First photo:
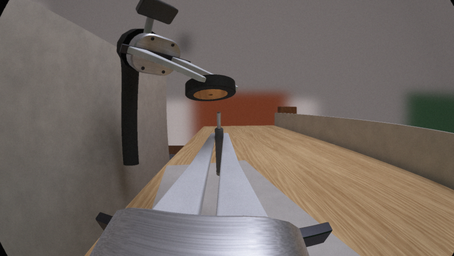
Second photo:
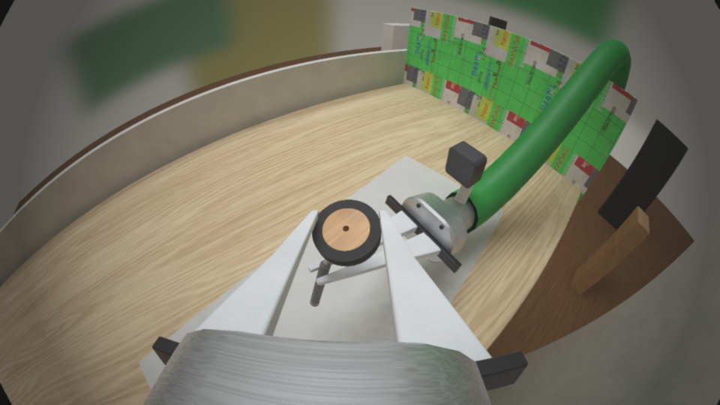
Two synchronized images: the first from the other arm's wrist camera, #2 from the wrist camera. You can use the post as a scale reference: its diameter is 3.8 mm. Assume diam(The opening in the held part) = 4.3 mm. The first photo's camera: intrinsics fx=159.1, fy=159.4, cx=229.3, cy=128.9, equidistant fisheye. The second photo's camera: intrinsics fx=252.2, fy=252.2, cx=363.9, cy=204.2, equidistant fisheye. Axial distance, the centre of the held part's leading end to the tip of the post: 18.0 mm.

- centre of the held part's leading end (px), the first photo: (210,94)
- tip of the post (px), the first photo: (218,111)
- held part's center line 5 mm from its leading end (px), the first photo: (210,89)
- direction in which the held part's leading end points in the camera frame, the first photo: [0.07, 0.99, -0.08]
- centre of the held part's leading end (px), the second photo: (348,235)
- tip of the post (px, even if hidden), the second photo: (330,248)
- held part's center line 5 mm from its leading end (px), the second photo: (346,231)
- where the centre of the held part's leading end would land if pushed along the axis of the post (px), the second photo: (341,253)
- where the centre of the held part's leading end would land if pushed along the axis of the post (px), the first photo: (211,114)
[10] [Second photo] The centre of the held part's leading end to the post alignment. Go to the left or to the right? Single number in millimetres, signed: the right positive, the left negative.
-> -9
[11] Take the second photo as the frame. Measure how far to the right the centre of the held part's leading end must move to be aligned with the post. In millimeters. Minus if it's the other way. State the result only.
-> -9
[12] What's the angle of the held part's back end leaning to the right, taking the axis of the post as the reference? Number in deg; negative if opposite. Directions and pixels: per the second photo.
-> -17
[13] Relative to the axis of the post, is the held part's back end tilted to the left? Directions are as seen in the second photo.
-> yes
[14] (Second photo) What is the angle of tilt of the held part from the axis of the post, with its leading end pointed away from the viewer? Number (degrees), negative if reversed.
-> 25
